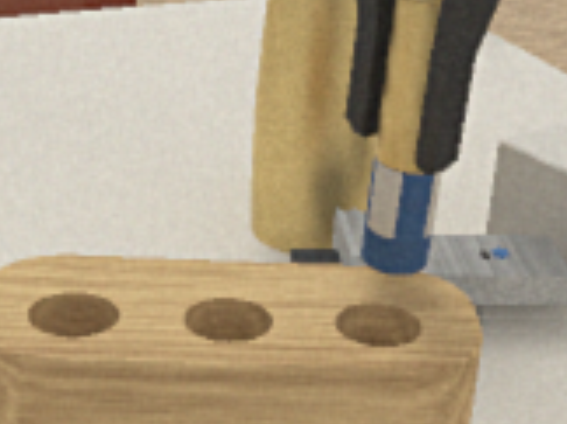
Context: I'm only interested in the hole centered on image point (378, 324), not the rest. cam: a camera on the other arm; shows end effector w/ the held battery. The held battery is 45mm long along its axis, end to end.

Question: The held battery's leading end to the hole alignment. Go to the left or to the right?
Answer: Left
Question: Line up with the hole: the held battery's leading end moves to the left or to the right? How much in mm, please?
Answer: Left, 1 mm
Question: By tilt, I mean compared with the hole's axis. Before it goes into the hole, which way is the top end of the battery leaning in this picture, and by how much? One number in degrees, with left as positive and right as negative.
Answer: -2°
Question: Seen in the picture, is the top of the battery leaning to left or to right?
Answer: right
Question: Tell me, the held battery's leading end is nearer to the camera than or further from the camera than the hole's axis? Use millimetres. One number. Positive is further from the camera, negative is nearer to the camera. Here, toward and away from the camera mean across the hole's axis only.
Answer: 15
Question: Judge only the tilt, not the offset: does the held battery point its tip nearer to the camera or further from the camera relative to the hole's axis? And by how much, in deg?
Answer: Further, 5°
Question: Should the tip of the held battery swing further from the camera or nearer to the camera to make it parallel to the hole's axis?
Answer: Nearer
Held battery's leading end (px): (393, 259)
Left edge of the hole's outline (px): (334, 320)
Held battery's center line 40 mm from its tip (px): (430, 19)
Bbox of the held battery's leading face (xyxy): [361, 242, 425, 276]
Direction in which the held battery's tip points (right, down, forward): [-0.13, 0.84, 0.53]
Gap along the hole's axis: 3 mm
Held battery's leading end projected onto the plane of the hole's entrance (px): (391, 277)
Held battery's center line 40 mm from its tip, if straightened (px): (421, 10)
